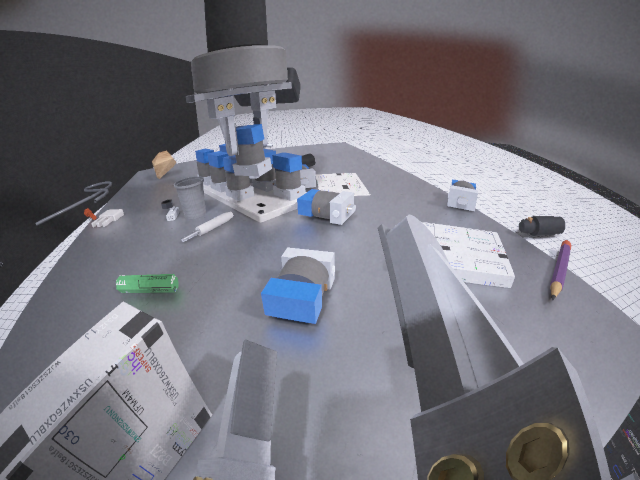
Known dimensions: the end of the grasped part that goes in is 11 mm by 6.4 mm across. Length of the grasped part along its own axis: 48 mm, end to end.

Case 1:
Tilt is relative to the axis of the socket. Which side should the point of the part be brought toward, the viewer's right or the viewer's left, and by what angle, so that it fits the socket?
The viewer's left, 5.3°
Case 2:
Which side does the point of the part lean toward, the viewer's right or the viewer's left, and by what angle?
The viewer's right, 5.3°
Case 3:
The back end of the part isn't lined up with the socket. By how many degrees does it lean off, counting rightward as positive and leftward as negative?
-5.3°
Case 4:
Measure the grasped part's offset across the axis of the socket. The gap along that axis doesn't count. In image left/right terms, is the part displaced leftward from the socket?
Yes
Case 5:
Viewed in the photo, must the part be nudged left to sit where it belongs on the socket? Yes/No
No
